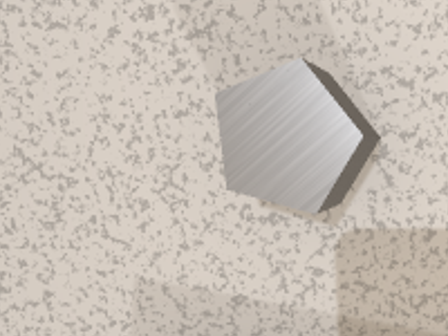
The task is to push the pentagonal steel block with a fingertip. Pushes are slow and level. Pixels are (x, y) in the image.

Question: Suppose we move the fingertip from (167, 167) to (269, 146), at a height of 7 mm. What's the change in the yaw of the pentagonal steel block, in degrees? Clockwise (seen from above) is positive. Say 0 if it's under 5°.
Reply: 0
